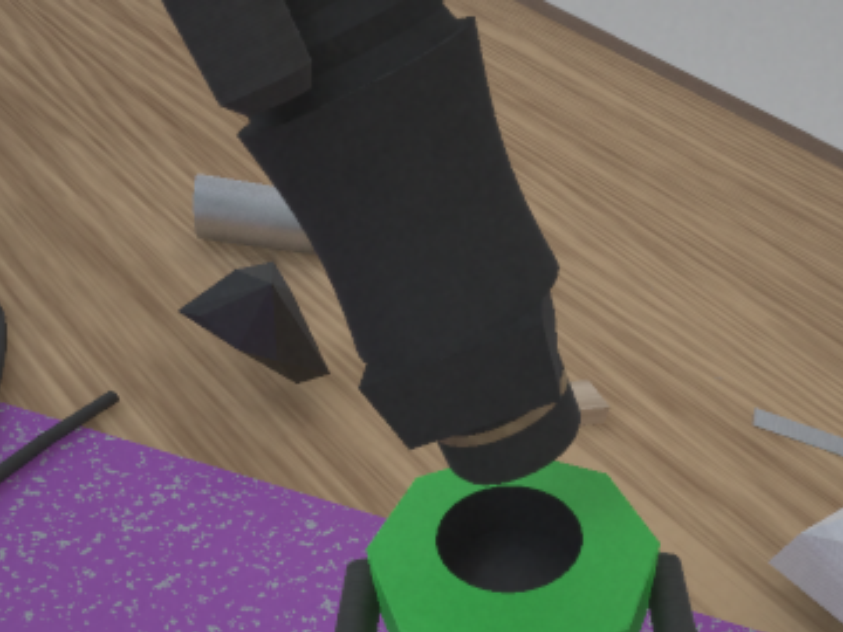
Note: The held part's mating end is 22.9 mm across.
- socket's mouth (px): (509, 535)
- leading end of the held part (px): (515, 441)
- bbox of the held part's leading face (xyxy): [454, 401, 579, 485]
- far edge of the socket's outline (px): (508, 485)
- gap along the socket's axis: 18.4 mm
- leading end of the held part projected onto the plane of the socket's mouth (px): (516, 520)
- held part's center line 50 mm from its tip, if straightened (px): (510, 99)

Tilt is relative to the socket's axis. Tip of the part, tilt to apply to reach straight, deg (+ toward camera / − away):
-8°

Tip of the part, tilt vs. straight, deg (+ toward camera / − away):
8°

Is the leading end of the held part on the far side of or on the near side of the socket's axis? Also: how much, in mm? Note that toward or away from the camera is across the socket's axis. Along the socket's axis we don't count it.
far side, 3.7 mm

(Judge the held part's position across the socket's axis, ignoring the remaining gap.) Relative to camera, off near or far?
Far

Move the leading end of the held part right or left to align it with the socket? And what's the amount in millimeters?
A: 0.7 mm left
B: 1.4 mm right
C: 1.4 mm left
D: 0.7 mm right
C

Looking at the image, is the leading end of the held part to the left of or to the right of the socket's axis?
right

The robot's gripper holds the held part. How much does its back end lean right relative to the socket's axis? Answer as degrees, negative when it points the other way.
-20

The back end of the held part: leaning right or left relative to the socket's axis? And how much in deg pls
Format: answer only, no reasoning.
left, 20°
